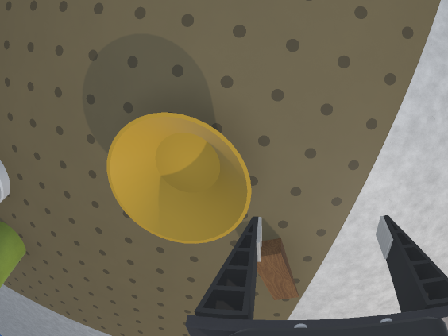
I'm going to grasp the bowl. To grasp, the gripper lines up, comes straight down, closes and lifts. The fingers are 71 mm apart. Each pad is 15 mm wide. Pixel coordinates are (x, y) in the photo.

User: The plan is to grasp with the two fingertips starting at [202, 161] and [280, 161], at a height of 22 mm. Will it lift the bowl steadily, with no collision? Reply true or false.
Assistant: false
